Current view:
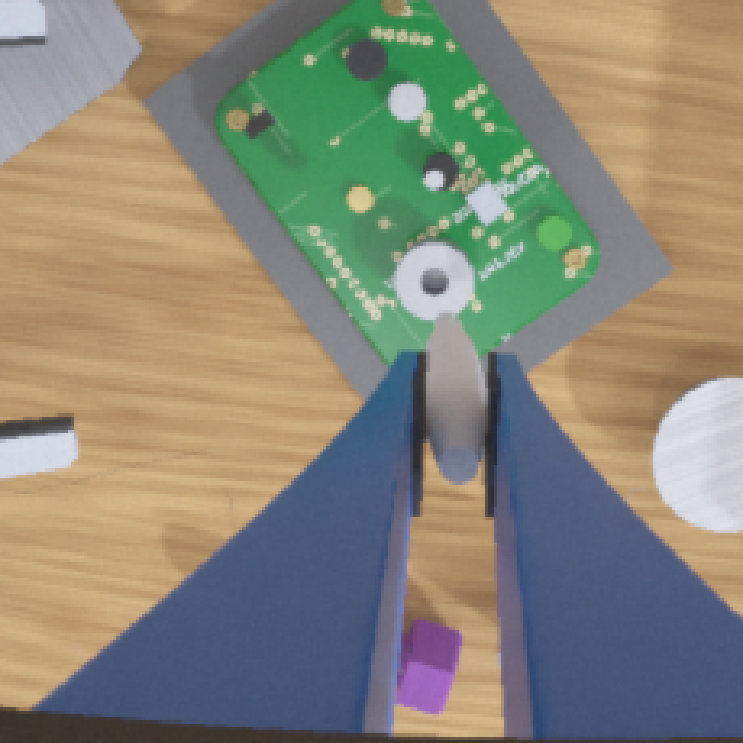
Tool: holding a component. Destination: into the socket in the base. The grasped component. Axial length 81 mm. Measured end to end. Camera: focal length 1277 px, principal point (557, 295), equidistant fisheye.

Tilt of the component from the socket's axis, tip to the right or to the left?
Left

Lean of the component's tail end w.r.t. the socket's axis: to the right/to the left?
Right

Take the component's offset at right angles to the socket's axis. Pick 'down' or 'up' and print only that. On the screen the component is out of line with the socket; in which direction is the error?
down

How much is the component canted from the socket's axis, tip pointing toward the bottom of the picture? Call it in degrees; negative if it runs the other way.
+2

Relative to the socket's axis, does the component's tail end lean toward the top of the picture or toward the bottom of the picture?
Up

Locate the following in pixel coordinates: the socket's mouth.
(434, 282)

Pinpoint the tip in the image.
(447, 323)

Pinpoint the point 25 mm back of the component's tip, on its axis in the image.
(449, 355)

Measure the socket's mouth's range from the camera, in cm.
23.5 cm

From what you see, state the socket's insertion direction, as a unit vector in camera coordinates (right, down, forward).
[-0.07, -0.21, 0.98]

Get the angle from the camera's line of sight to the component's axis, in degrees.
11

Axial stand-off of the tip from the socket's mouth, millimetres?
Hard to tell when looking along the axis: about 5 to 30 mm. A look from the side would help.

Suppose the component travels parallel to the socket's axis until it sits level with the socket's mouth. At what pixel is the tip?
(448, 301)

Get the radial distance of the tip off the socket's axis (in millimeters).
4.5
